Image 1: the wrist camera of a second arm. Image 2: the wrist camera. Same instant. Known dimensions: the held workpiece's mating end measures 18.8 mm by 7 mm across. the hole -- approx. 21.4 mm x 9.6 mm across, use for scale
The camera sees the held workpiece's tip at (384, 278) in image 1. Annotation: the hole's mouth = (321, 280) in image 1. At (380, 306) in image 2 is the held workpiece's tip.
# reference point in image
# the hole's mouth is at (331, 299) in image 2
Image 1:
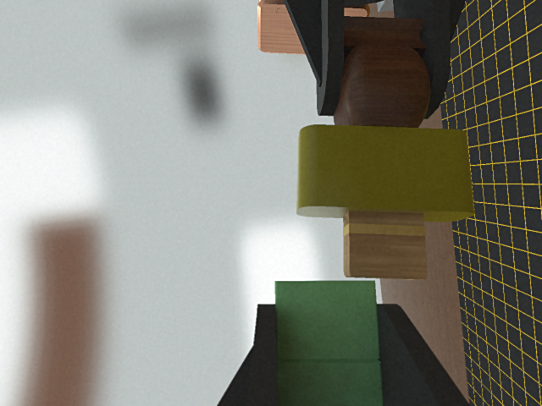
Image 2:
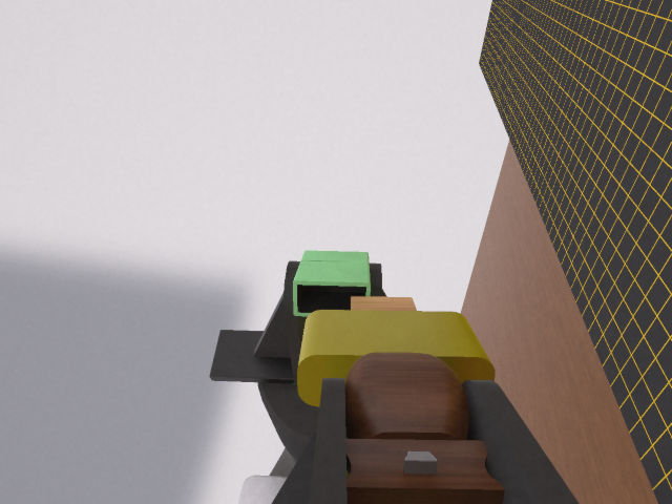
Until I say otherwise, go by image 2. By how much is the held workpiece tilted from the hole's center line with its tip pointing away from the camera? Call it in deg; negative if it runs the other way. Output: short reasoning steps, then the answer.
Tip at (380, 306)
50 mm back along its center line: (402, 420)
If it were straight, that would be at (392, 419)
The difference has a component of 0.1 px away from the camera
At about 4.08 px/mm, that's 0.1 / 4.08 = 0.0 mm
Its rear end leans asin(0.0 / 50) = 0° that way
=> 0

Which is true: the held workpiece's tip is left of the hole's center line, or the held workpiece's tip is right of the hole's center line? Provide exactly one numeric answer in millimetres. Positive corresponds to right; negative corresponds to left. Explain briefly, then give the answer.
Tip at (380, 306), hole at (331, 299)
Gap along the axis ≈ 0.5 mm
Pushed straight in, it lands at (380, 305)
Its miss has a component of 49.4 px right
Scale that way ≈ 3.22 px/mm
Offset = 49.4 / 3.22 = 15.3 mm
=> 15.3

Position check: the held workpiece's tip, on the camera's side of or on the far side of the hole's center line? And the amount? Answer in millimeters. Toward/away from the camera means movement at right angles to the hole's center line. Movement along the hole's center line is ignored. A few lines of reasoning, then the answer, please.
Image 2: tip at (380, 306), hole at (331, 299)
Image 1: tip at (384, 278), hole at (321, 280)
Let g be the gap along the axis, d the offset away from image 2's camera, and s the offset to the right in image 2
s ≈ 15.4 mm
In image 2 it looks -0.1 mm out along the axis: 0.44 g + 0.89 d - 0.12 s = -0.1
In image 1 it looks 0.5 mm out along the axis: 1.0 g + 0.01 d = 0.5
Solving: g = 0.5 mm, d = 1.7 mm
=> far side, 1.7 mm

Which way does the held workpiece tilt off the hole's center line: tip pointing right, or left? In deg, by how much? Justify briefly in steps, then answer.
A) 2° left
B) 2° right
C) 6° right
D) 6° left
Tip at (380, 306)
50 mm back along its center line: (402, 420)
If it were straight, that would be at (392, 419)
The difference has a component of 9.9 px right
At about 5.05 px/mm, that's 9.9 / 5.05 = 2.0 mm
Its rear end leans asin(2.0 / 50) = 2° that way, so its tip points left
=> A
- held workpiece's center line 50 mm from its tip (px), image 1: (377, 98)
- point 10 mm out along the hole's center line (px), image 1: (320, 241)
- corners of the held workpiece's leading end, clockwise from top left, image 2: (352, 296), (410, 297), (408, 316), (351, 315)
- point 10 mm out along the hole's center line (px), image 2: (329, 314)
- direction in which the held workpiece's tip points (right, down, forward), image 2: [0.01, -0.33, 0.94]
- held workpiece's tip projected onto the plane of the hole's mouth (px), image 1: (384, 280)

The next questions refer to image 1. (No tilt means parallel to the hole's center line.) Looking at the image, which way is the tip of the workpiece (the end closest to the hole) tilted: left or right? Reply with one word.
left
